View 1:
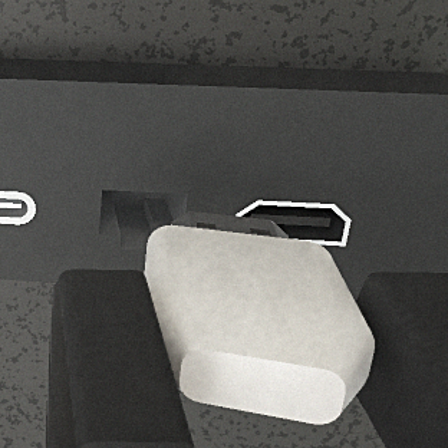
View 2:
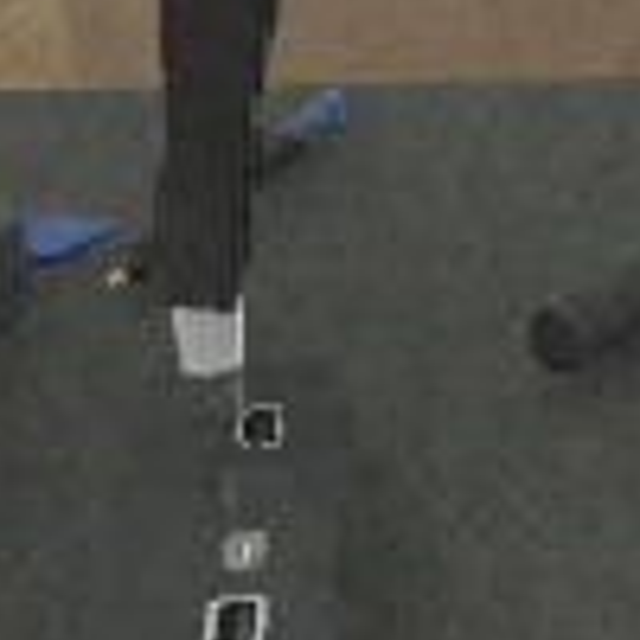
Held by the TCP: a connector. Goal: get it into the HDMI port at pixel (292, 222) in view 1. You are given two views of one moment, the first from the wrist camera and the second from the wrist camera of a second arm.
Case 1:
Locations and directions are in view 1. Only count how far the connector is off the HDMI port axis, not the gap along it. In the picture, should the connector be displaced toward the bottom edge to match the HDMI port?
Yes
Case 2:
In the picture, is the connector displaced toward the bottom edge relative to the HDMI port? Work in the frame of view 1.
No
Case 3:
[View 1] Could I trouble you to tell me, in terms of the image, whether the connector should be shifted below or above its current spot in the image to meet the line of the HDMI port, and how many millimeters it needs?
Below, 3 mm
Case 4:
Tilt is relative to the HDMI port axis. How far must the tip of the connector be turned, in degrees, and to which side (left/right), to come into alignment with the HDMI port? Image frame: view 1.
10 degrees, left
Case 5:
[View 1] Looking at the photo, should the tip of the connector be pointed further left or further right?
It should be pointed further left.
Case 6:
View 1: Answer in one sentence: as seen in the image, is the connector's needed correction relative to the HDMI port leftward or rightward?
Its needed correction is rightward.
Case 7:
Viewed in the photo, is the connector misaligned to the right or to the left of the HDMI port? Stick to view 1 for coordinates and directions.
Left
